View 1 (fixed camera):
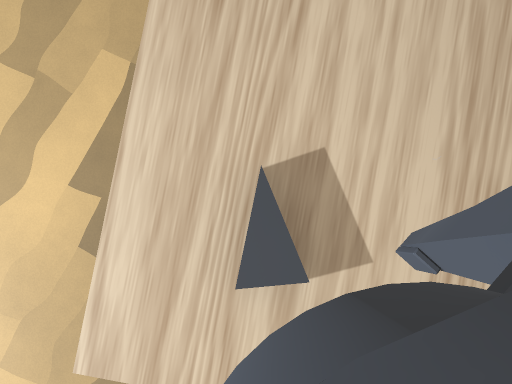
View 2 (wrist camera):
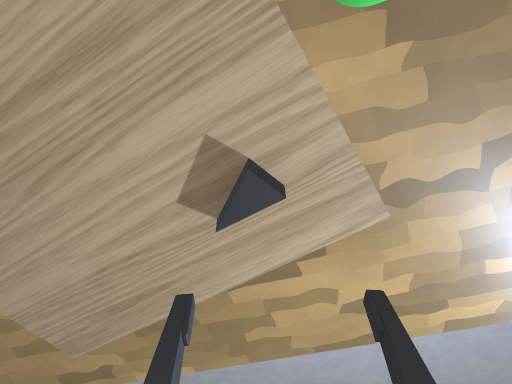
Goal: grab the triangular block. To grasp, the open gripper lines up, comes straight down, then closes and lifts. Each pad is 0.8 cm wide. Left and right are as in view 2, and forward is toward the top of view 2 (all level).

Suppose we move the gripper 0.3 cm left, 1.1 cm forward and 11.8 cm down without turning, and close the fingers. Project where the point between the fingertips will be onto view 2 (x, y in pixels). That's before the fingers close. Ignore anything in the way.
(263, 145)

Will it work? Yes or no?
No
